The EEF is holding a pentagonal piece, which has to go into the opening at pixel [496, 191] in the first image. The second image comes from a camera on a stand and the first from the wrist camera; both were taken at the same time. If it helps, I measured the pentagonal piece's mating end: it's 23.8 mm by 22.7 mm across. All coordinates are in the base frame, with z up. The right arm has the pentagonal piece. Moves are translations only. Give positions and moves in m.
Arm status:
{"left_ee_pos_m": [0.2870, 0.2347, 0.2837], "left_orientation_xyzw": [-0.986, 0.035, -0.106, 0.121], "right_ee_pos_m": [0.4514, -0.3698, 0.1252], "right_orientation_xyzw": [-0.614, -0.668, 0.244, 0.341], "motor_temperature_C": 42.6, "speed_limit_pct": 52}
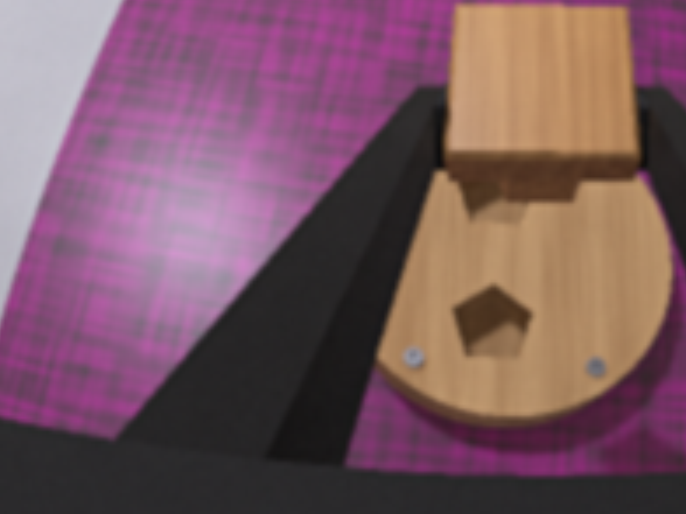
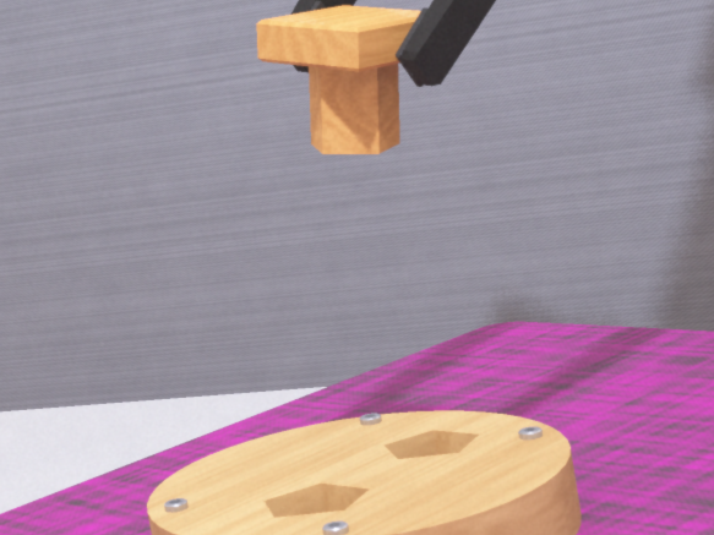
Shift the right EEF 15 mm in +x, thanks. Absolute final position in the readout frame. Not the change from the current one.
[0.4664, -0.3698, 0.1252]
